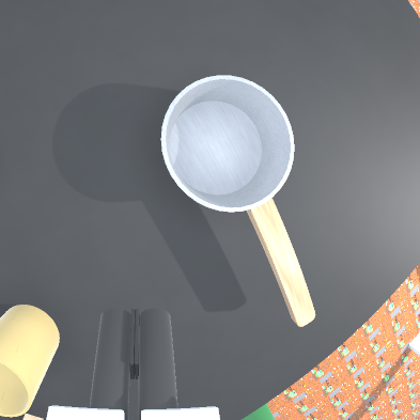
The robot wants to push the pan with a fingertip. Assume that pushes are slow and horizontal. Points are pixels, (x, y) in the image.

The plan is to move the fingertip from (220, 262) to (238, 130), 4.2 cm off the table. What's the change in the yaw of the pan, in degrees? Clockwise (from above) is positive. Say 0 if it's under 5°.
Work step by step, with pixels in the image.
In the image, it goes mostly up.
The center of mass is at (228, 157). Projected to the push's height, it's at (235, 156).
The push's line passes through the center of mass.
Pushing up, through the center of mass, slides it with almost no turn.
Answer: 0
